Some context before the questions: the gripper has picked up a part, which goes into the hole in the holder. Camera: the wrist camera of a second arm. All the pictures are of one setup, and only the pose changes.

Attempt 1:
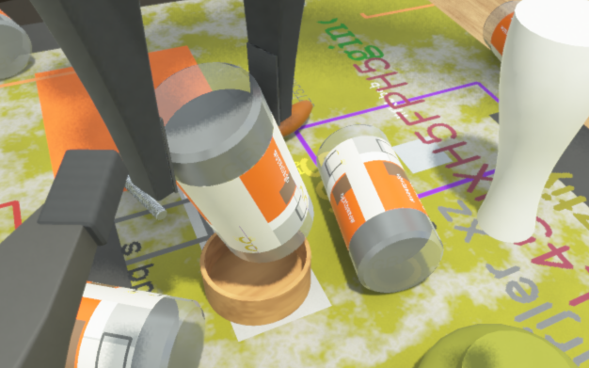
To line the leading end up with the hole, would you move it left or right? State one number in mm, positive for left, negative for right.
7
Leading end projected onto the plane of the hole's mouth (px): (270, 247)

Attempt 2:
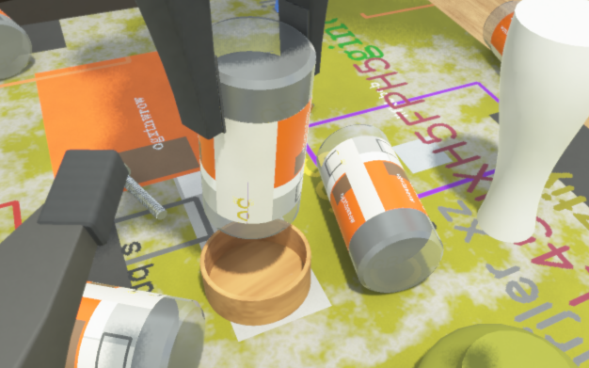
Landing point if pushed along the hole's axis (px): (255, 241)

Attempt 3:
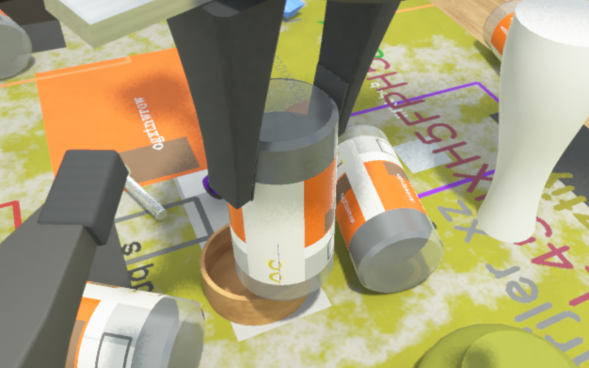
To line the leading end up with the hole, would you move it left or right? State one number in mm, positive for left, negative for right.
12
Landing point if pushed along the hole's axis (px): (285, 276)

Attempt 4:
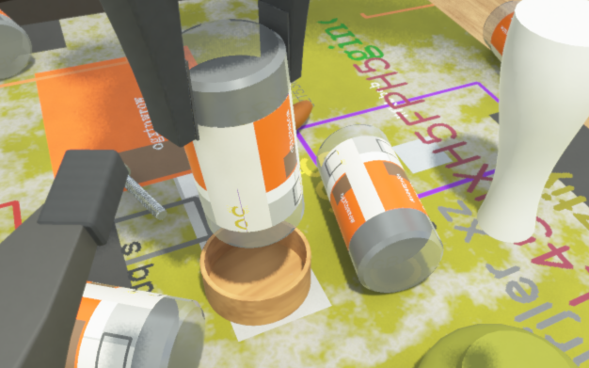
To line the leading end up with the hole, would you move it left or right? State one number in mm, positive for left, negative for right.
2
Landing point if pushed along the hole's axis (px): (260, 251)

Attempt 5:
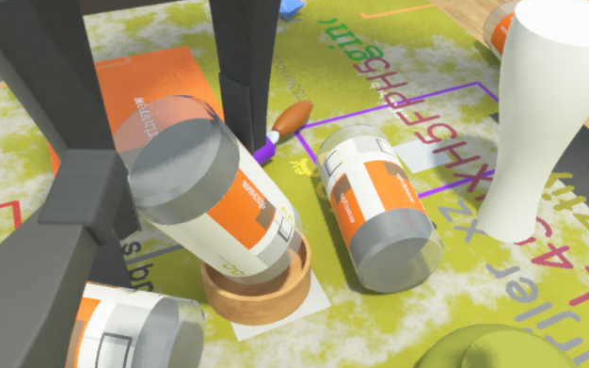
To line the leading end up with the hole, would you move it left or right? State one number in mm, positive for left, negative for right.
2
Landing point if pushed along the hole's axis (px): (261, 259)

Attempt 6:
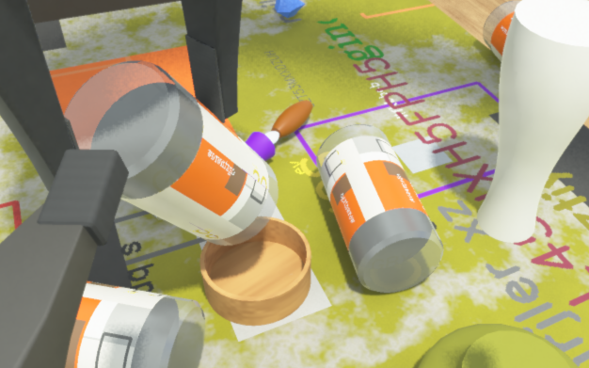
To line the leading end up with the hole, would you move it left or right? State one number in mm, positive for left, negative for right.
-6
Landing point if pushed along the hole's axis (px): (240, 244)

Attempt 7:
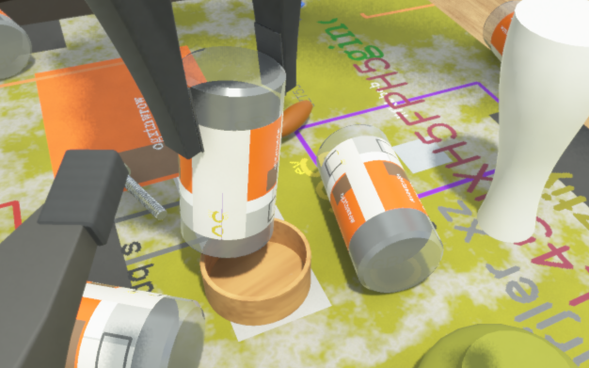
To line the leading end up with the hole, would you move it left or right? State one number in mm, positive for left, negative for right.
-11
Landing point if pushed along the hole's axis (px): (228, 237)

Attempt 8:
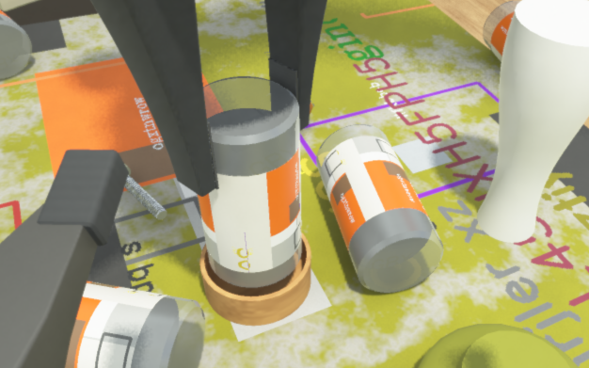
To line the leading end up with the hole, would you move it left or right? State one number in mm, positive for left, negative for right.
0
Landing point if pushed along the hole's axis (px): (256, 255)
